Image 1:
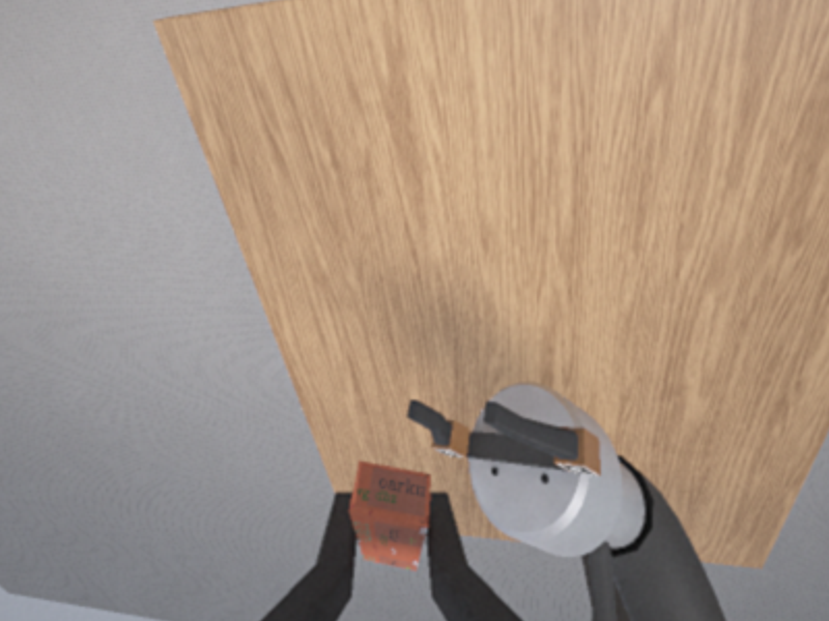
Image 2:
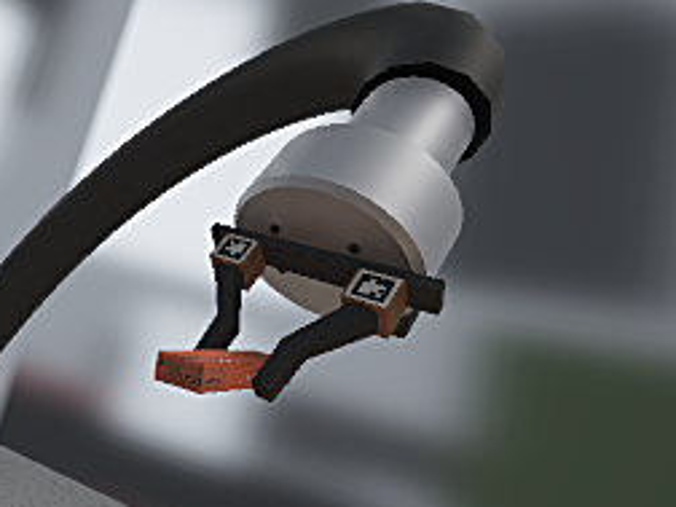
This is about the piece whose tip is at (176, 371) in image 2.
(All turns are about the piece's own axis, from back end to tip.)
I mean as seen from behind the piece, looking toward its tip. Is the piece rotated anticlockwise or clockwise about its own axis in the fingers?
clockwise
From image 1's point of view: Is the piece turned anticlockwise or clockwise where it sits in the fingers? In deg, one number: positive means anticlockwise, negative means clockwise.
-9
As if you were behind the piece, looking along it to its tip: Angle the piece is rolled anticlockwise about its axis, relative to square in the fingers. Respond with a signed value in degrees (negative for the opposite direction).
-9
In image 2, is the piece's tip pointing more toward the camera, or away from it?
toward
